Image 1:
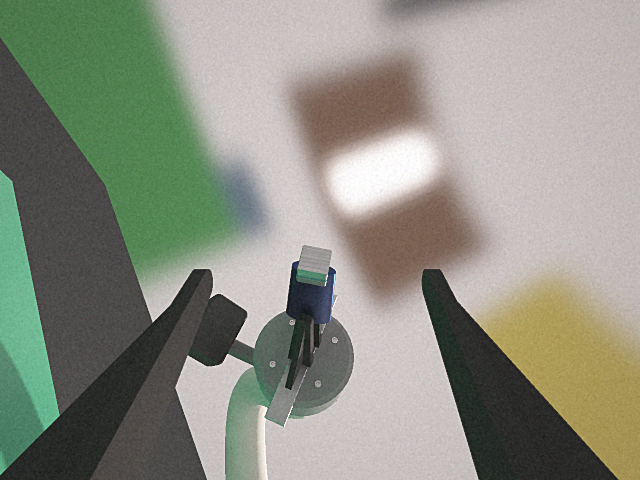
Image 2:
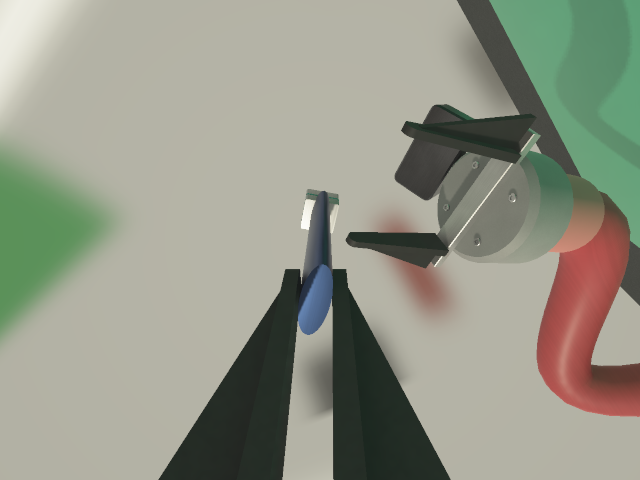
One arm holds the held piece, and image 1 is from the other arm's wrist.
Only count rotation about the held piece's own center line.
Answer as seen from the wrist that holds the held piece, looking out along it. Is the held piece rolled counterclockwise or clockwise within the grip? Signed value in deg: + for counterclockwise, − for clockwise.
-11
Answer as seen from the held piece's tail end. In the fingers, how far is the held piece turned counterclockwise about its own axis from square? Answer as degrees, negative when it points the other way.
-11
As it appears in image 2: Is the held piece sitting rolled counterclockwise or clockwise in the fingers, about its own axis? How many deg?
11° clockwise
